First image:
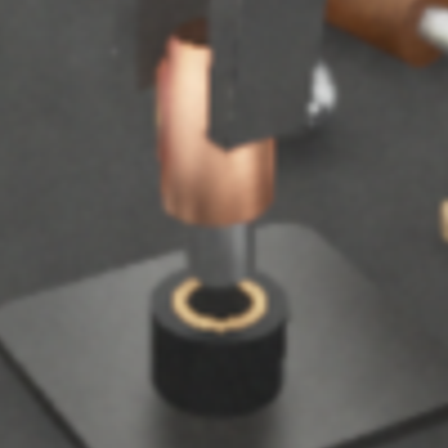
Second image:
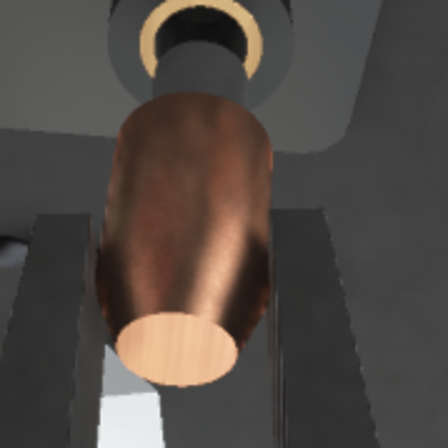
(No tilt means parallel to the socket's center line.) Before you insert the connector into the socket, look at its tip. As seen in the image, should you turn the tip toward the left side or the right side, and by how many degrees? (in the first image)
The left side, 3 degrees
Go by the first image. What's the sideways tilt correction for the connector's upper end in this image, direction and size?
Right, 3°
